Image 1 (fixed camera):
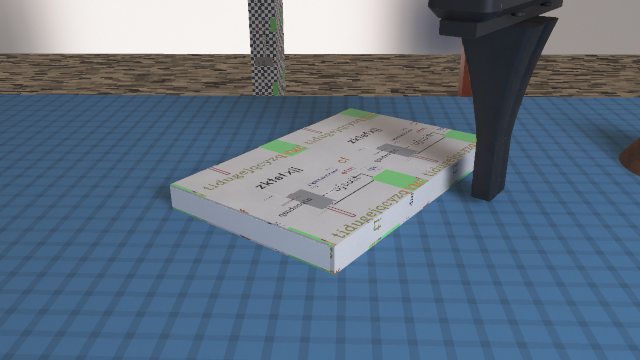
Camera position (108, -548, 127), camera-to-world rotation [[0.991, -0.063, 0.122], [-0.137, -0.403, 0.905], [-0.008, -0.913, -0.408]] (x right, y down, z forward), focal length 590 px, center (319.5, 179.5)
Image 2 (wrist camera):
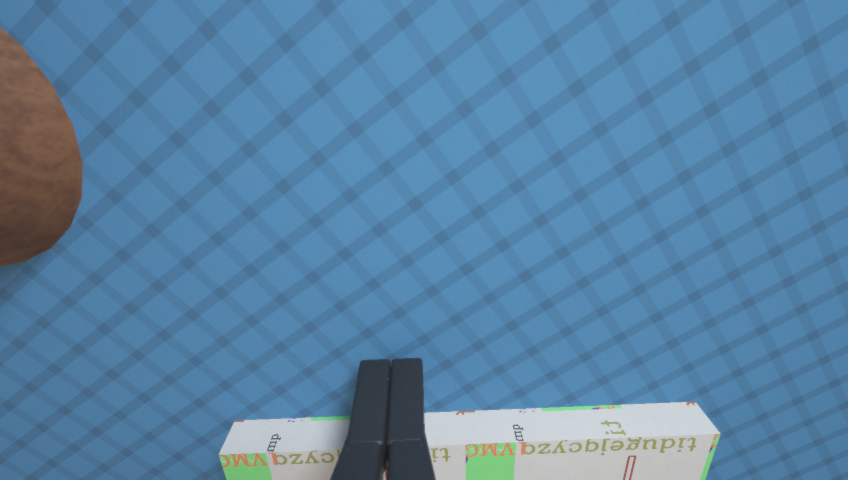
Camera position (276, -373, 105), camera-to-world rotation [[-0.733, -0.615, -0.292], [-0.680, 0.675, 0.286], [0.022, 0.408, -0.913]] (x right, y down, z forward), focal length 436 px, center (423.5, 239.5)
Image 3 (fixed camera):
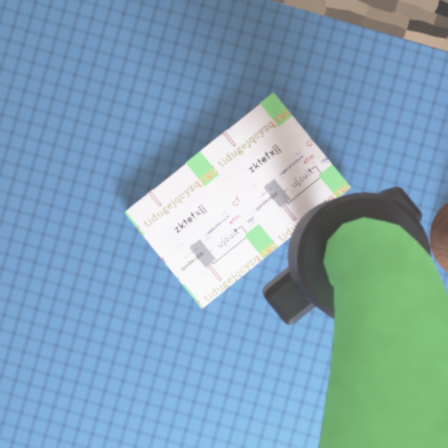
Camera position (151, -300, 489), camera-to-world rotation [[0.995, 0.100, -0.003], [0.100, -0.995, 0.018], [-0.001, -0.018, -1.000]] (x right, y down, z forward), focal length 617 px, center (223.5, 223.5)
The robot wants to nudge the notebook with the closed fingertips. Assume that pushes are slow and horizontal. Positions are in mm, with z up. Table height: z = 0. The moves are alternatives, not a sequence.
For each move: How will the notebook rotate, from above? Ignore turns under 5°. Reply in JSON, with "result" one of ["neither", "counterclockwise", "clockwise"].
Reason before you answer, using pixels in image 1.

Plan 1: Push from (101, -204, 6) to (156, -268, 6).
Center of mass: (344, 170)
Path: (232, 133) to (338, 169)
The line of the push goes through the center of mass.
That leaves almost no lever to turn it.
Answer: {"result": "neither"}

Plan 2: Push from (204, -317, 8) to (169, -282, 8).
Center of mass: (344, 170)
Path: (460, 200) to (369, 175)
The line of the push goes through the center of mass.
That leaves almost no lever to turn it.
Answer: {"result": "neither"}
